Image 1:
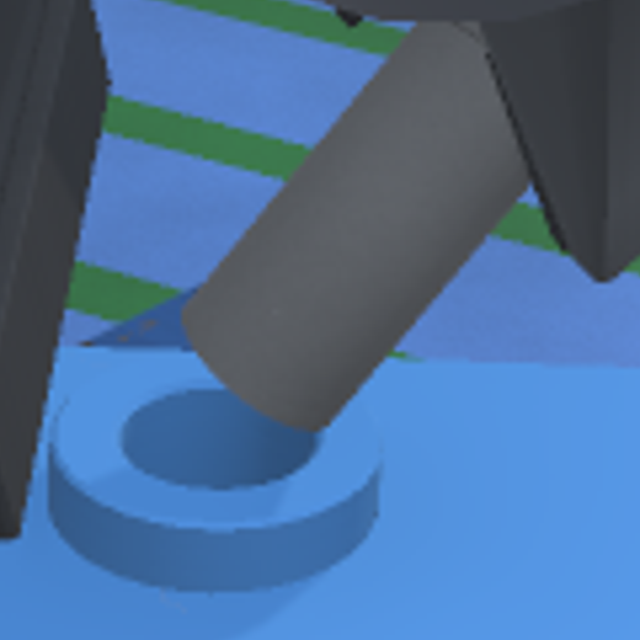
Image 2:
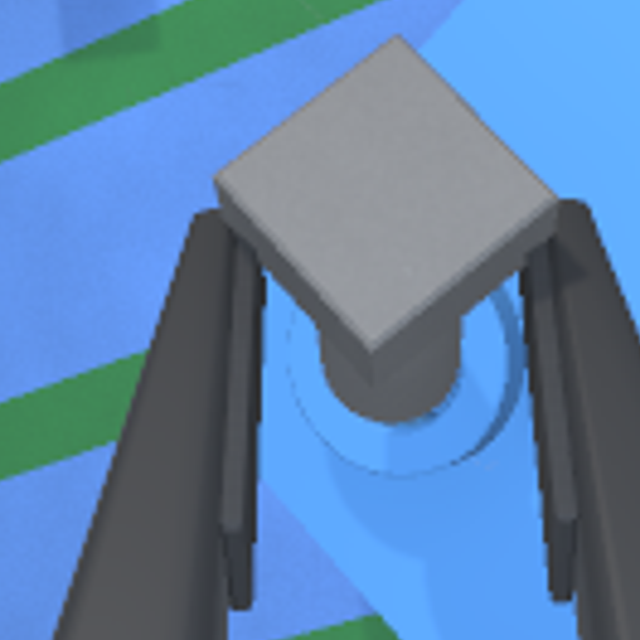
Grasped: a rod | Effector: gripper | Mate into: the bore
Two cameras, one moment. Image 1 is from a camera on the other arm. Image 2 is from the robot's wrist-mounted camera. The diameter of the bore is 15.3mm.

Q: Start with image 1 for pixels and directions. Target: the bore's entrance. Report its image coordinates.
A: x=218, y=432
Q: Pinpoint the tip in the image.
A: x=258, y=364
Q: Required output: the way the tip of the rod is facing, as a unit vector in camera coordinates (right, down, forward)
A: [-0.63, 0.75, 0.19]
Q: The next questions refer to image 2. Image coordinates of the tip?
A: x=390, y=356
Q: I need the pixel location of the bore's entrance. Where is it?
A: x=392, y=358
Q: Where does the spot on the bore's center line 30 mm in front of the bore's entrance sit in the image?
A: x=265, y=392
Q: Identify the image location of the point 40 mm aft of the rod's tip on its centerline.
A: x=385, y=208
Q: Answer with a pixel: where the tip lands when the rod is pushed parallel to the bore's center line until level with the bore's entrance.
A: x=416, y=349
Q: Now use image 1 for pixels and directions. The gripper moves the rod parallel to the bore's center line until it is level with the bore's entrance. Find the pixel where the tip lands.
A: x=253, y=441
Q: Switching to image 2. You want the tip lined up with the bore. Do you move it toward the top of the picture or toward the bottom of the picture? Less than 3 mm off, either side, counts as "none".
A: none
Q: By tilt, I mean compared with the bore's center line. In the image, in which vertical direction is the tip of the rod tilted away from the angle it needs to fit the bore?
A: Down
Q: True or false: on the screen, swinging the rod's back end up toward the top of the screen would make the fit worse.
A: True
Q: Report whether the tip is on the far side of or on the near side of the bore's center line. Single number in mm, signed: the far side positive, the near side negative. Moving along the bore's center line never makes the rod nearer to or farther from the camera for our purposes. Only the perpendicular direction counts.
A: -3.0
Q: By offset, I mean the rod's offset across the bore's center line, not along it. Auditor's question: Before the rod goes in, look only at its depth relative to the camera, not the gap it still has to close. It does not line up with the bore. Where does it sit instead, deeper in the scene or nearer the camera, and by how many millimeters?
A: Nearer the camera, 3.0 mm
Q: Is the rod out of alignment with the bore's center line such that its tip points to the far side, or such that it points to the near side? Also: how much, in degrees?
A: Far side, 29°
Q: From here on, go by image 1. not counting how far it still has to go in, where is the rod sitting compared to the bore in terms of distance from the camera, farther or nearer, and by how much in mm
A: nearer, 1.2 mm
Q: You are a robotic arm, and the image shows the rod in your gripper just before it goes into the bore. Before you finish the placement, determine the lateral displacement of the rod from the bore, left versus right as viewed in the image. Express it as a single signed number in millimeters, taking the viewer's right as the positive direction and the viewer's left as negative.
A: +2.8 mm
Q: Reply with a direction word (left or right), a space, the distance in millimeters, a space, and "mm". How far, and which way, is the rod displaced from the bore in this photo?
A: right 2.8 mm
